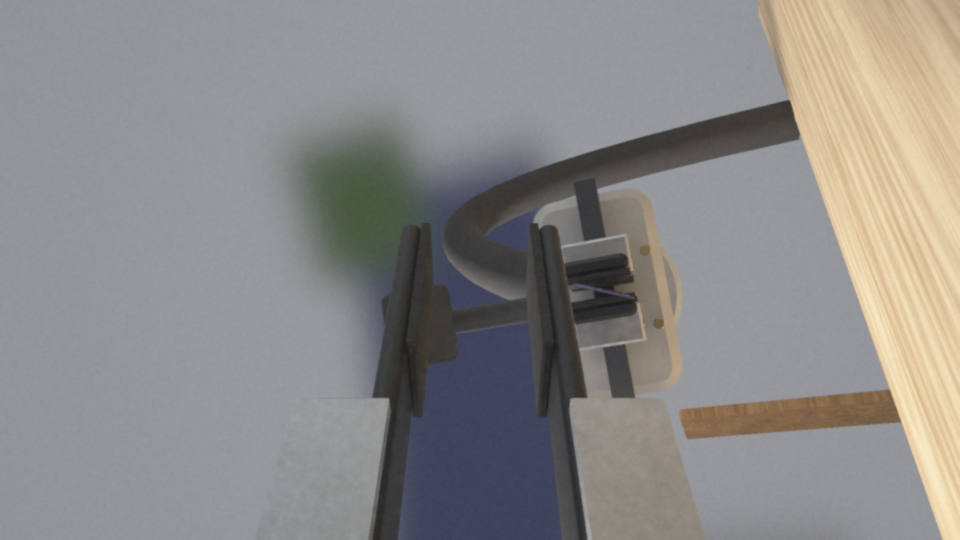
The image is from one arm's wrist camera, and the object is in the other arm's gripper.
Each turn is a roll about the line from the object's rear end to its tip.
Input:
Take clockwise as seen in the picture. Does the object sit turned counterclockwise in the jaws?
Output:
No
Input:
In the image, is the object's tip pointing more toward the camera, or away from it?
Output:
Toward
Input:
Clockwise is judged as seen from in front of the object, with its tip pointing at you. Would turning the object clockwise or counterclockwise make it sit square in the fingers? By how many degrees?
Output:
Counterclockwise, 22.6°
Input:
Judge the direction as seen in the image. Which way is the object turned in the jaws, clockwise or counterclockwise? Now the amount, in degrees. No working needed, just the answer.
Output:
Clockwise, 22.6°
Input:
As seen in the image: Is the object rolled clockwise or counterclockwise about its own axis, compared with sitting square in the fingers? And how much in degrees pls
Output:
Clockwise, 22.6°
